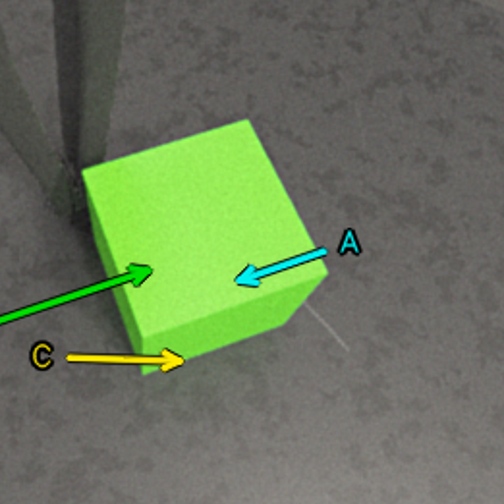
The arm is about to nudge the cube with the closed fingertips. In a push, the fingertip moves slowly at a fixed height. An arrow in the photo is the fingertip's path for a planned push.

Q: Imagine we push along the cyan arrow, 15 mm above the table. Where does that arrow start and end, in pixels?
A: From [324, 251] to [239, 280]

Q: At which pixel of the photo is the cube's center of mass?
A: [192, 254]

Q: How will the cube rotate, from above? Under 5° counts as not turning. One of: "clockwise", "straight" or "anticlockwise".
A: clockwise
